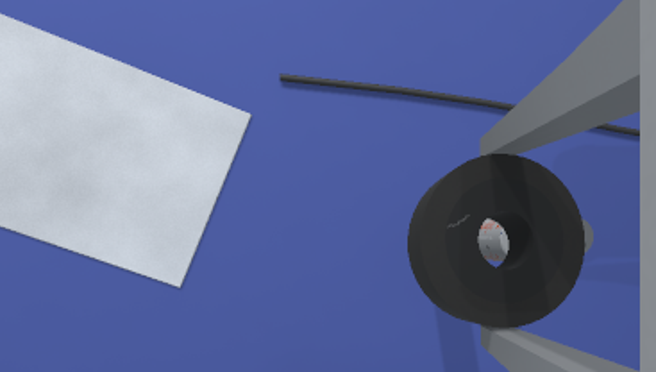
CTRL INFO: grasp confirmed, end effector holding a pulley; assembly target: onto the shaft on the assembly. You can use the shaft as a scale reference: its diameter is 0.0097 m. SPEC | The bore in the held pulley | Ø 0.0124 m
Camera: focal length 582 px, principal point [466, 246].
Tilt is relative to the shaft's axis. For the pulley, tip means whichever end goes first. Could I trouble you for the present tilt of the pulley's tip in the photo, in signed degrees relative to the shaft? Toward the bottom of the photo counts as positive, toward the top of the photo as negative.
+4°
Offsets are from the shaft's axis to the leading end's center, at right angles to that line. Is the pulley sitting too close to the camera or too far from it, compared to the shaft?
Too close
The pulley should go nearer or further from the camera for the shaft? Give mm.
Further, 25.6 mm.
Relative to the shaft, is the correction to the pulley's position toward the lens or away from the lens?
Away from the lens
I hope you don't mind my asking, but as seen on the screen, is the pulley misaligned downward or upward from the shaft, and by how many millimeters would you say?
Downward, 1.8 mm
